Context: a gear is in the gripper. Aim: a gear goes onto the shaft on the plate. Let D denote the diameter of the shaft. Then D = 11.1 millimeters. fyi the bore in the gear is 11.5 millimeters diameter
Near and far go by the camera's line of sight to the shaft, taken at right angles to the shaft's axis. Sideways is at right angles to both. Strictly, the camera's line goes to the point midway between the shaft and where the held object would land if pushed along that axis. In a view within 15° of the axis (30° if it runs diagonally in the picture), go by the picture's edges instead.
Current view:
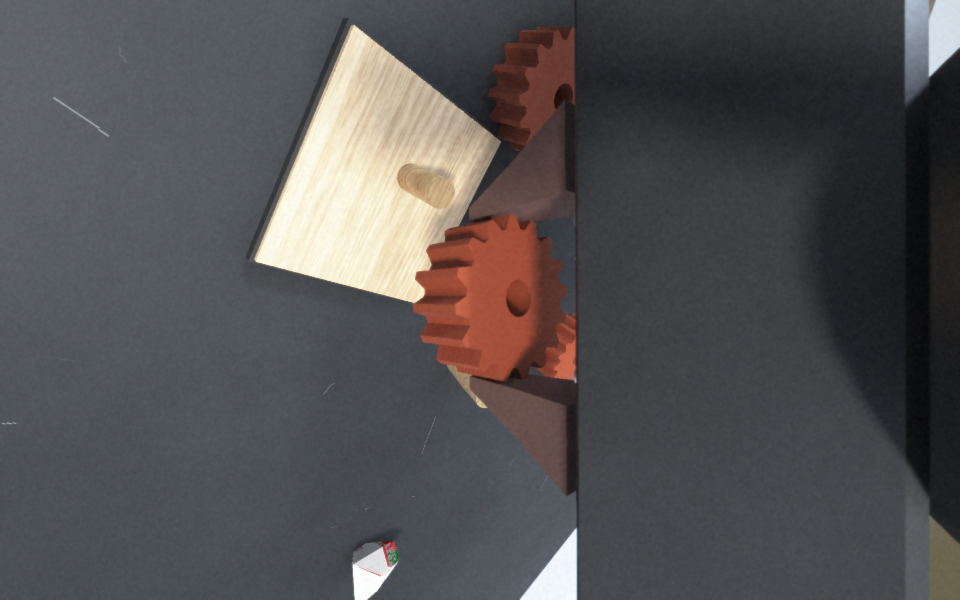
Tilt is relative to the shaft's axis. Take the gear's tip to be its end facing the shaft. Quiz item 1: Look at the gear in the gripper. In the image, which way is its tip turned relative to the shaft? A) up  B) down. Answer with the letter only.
B
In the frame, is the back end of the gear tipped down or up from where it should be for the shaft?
up
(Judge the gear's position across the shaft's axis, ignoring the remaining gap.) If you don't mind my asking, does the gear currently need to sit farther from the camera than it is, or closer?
closer
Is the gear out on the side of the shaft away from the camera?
Yes
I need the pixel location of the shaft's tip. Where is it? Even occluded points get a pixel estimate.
(441, 194)
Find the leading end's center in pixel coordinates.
(475, 298)
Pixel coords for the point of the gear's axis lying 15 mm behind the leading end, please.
(507, 298)
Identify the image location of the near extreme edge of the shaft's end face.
(431, 186)
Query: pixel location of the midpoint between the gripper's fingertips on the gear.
(484, 298)
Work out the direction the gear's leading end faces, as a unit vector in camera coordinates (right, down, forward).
[-0.68, 0.00, 0.73]
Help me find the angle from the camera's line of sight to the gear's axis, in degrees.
42 degrees
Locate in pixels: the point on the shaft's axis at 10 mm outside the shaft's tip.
(457, 202)
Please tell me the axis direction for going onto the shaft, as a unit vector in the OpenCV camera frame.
[-0.60, -0.45, 0.67]
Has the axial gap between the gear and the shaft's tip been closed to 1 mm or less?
No
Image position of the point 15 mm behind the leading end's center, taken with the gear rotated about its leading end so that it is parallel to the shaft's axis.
(503, 319)
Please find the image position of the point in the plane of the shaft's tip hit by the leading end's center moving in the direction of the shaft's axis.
(432, 266)
